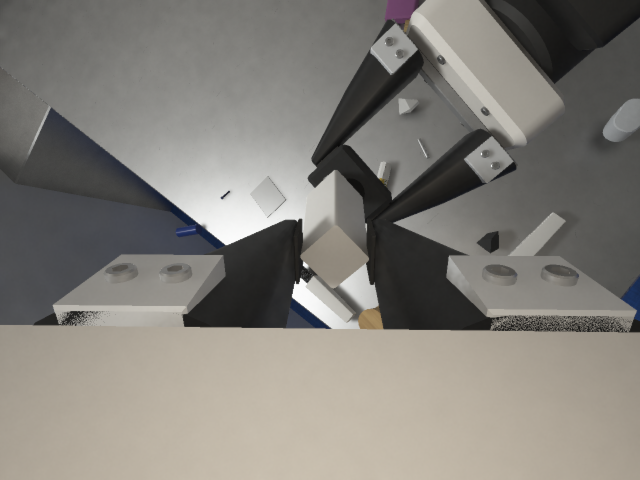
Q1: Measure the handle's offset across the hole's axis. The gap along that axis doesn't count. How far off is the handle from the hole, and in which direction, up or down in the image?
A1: 3.8 mm up

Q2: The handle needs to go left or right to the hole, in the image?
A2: Right

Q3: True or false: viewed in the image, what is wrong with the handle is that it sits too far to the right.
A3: False

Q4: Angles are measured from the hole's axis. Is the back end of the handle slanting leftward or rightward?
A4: It slants rightward.

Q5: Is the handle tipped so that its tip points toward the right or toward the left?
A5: Its tip points toward the left.

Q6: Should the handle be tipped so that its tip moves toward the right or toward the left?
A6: Its tip should move toward the right.

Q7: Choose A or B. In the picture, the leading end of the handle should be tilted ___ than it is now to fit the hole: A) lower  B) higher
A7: A
